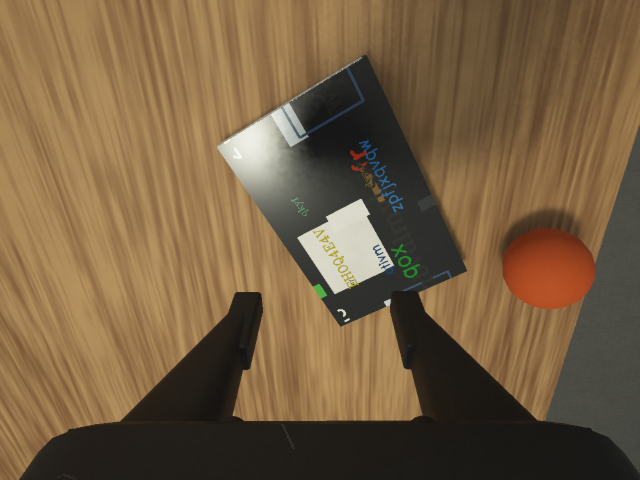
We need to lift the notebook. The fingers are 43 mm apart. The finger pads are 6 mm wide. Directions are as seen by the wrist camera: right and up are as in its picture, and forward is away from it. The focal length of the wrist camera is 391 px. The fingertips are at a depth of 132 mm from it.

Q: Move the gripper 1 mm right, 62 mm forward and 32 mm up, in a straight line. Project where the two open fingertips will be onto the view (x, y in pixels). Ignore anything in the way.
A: (282, 218) and (368, 217)

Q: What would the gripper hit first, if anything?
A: Nothing
